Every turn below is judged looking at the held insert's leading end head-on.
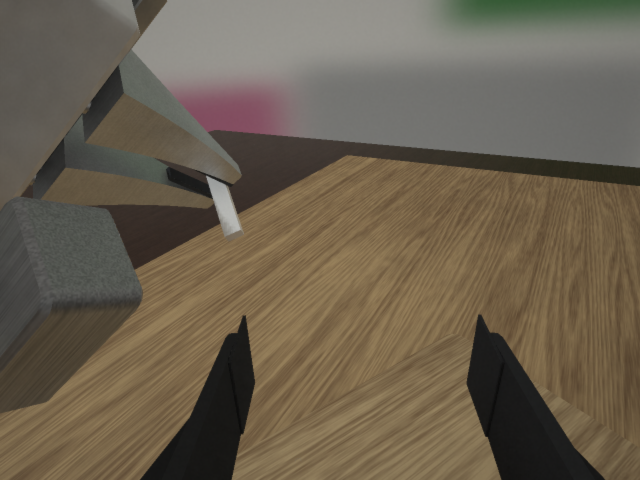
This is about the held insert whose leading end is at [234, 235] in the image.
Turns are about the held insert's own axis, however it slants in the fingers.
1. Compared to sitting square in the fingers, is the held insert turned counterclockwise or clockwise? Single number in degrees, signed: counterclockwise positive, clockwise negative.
-26
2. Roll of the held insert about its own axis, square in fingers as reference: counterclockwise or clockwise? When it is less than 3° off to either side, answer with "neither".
Clockwise
